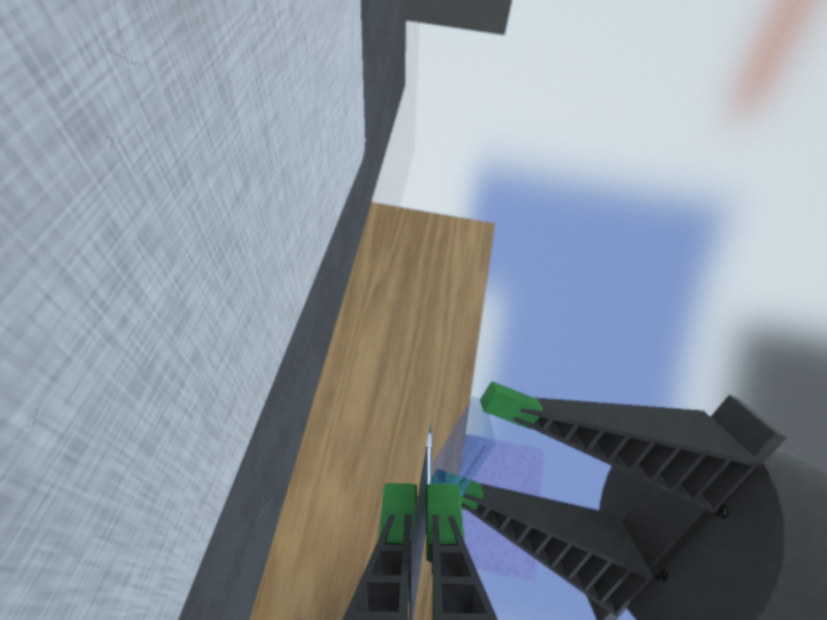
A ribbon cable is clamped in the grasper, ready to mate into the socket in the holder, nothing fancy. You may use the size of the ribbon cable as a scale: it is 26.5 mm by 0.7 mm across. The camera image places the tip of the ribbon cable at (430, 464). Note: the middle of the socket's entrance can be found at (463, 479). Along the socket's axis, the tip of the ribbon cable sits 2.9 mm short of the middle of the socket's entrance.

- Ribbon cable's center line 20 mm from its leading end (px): (422, 515)
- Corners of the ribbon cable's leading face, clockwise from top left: (429, 426), (432, 427), (430, 499), (428, 499)
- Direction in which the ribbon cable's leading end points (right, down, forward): [0.14, -0.32, 0.94]
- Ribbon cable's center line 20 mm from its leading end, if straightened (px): (430, 517)
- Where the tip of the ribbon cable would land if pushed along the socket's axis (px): (430, 458)
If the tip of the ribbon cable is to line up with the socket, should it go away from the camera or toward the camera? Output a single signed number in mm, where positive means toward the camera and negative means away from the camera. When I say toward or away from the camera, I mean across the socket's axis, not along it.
-8.3
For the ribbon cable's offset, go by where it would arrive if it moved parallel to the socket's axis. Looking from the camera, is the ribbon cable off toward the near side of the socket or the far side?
Near side
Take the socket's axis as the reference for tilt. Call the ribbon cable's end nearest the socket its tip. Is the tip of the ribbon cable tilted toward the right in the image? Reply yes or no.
yes
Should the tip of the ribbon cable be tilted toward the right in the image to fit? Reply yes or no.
no
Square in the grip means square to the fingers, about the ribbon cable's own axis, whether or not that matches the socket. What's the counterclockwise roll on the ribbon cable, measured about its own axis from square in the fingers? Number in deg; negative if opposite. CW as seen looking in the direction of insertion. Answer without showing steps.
0
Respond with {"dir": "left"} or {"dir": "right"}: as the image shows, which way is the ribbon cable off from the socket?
{"dir": "left"}
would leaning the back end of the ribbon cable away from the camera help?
yes
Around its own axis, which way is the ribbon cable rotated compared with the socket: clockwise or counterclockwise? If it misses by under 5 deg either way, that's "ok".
Counterclockwise
